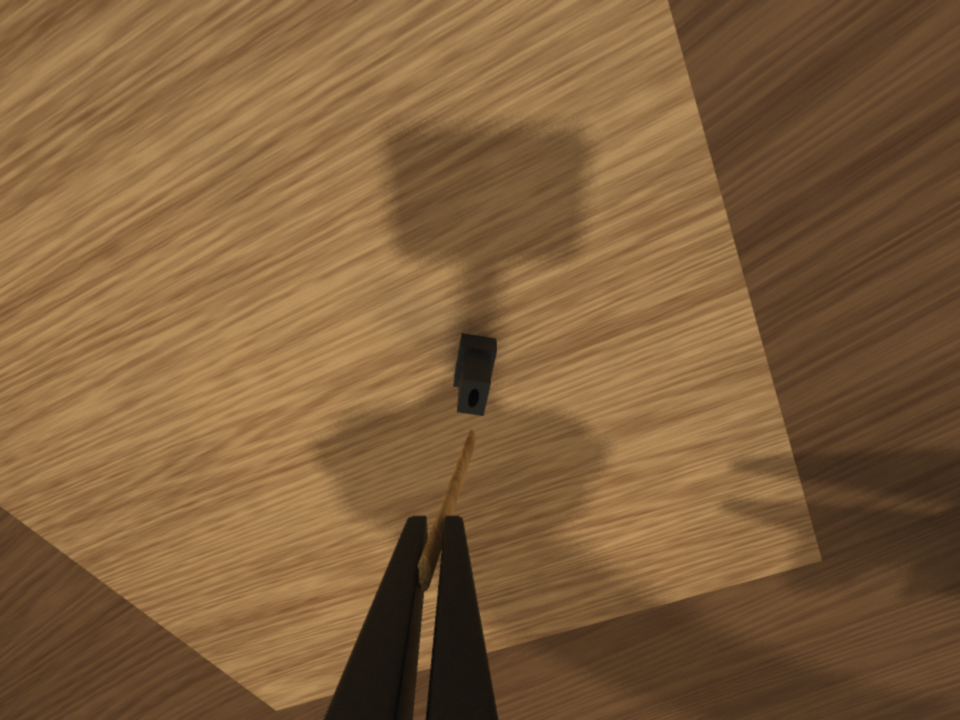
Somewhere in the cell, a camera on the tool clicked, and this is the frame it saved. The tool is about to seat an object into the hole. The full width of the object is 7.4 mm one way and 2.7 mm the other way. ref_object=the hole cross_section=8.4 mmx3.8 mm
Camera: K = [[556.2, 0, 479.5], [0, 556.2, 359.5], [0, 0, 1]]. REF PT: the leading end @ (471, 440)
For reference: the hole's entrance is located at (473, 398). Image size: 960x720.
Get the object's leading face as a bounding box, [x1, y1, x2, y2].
[467, 429, 475, 450]
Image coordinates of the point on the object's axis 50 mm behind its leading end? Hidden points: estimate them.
(446, 512)
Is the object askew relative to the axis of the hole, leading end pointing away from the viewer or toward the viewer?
Away
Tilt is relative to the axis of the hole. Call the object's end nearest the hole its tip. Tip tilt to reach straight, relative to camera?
21° toward the camera.
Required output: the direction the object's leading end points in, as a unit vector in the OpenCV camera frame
[0.10, -0.20, 0.98]
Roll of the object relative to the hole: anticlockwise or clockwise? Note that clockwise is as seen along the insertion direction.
Anticlockwise
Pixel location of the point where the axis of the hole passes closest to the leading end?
(472, 439)
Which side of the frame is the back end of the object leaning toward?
Left
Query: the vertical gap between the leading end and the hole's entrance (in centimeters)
2.2 cm
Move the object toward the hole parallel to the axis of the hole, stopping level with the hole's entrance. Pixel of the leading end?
(473, 399)
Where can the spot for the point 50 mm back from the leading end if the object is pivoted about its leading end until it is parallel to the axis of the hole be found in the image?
(466, 574)
